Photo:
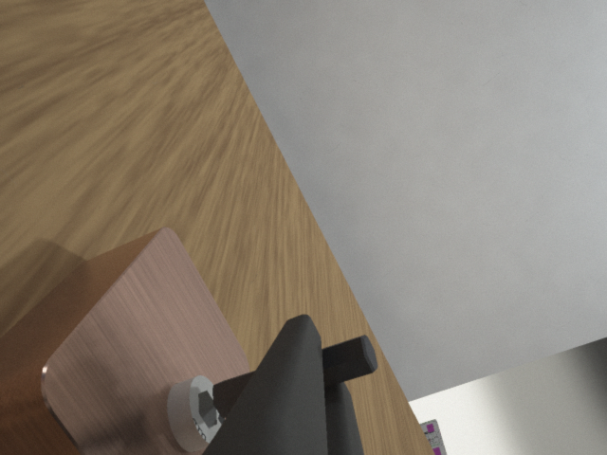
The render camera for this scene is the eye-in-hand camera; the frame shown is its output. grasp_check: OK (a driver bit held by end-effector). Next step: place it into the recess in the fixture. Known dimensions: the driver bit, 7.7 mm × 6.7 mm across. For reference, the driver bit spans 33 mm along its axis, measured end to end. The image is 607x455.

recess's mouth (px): (207, 409)
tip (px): (220, 399)
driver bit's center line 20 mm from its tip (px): (309, 372)
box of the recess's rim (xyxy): [198, 390, 217, 428]
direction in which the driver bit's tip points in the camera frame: [-0.89, 0.36, 0.27]
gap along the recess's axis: 0.4 cm
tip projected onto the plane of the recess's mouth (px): (205, 405)
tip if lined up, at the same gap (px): (223, 403)
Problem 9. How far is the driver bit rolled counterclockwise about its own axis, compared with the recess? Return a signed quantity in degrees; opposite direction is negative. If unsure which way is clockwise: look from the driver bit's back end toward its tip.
1
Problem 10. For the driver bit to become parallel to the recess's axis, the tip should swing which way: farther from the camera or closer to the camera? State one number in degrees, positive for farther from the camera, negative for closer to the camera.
-4
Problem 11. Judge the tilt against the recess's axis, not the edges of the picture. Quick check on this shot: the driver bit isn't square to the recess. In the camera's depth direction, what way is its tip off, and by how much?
Away from the camera, 4°
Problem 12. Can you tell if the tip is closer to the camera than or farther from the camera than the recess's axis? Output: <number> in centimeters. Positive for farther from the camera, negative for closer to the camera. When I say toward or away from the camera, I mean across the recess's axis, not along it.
-0.1
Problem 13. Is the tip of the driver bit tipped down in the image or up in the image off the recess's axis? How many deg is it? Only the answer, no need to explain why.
2° up
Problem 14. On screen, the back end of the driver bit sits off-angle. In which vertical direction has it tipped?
Down
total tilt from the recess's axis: 5°
